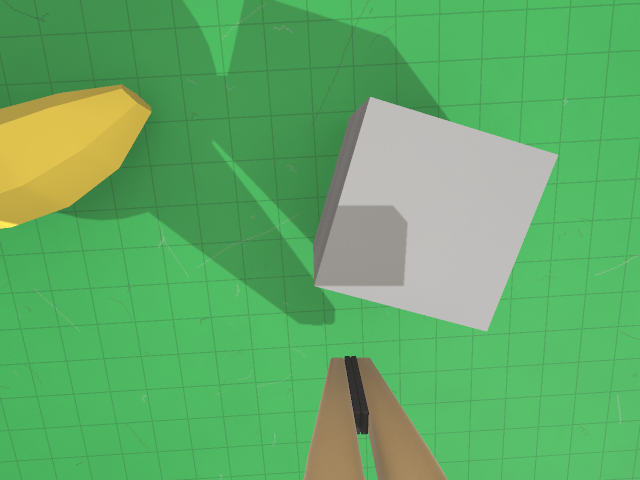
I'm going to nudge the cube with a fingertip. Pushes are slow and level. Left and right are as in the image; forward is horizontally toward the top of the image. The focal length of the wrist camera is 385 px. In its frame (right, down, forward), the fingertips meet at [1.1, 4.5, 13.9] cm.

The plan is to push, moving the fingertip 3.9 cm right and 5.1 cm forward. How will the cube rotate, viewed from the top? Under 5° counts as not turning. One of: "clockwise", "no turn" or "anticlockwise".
anticlockwise

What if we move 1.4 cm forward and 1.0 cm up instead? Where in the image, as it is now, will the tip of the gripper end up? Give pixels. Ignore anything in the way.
[353, 344]

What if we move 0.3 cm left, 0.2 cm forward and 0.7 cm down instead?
[341, 350]
